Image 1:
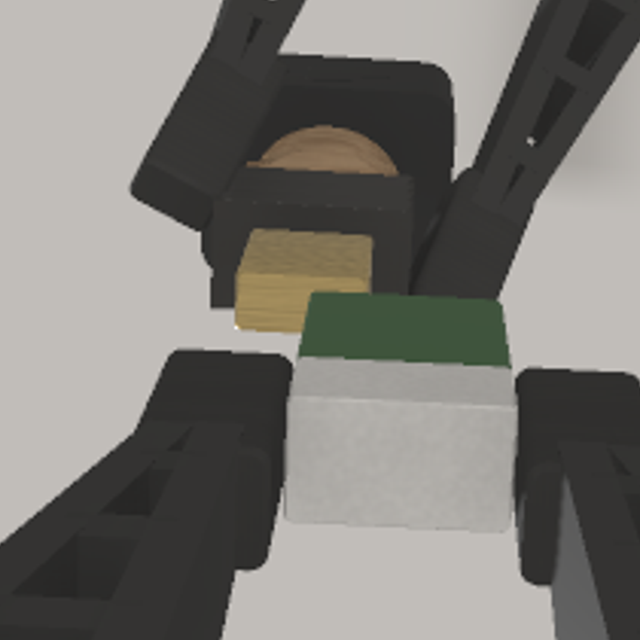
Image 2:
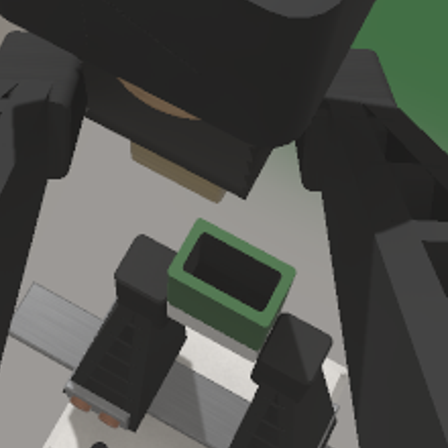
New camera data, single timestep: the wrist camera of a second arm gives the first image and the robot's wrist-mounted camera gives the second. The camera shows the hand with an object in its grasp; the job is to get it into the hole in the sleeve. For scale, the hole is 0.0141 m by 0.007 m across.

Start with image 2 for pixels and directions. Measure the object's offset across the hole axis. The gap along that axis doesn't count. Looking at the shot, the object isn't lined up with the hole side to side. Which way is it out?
Left
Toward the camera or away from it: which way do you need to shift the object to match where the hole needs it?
Toward
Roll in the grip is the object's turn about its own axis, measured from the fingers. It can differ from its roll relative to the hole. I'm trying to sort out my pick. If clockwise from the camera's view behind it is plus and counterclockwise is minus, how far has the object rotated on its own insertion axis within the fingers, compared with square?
26°
